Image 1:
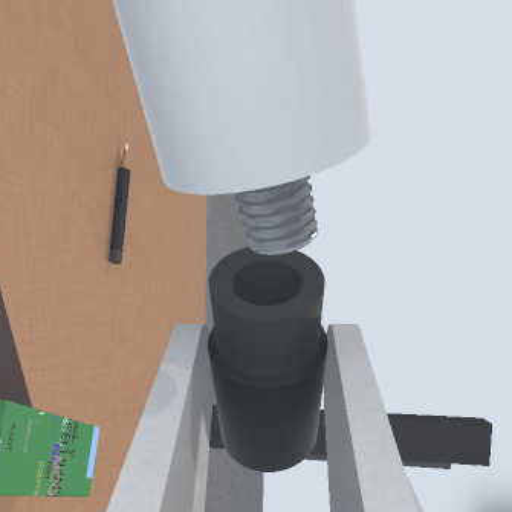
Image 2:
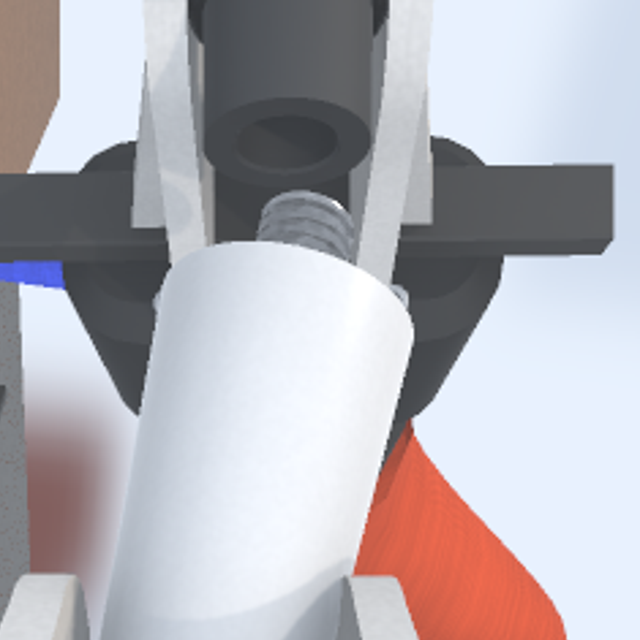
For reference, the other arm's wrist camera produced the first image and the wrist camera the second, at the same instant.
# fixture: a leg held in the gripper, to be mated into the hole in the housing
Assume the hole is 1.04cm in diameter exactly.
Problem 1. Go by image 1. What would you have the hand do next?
Tilt the leg's back end 11° to the right and 11° nearer to the camera, pivoting on its tip. Shift the leg 2.3 mm to the left. Then guide it straight in.
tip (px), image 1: (283, 239)
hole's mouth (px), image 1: (266, 280)
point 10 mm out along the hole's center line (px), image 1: (265, 220)
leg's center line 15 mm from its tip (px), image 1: (259, 119)
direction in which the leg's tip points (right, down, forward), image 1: [0.19, 0.75, 0.63]
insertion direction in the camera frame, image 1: [-0.01, 0.62, 0.78]
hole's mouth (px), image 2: (286, 146)
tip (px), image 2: (308, 221)
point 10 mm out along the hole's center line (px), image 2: (285, 247)
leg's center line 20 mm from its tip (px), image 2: (269, 402)
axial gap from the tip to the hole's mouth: 7.3 mm
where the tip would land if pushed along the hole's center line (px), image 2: (309, 147)
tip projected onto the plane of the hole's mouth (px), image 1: (282, 281)

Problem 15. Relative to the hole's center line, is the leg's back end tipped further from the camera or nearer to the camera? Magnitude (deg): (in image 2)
nearer, 12°
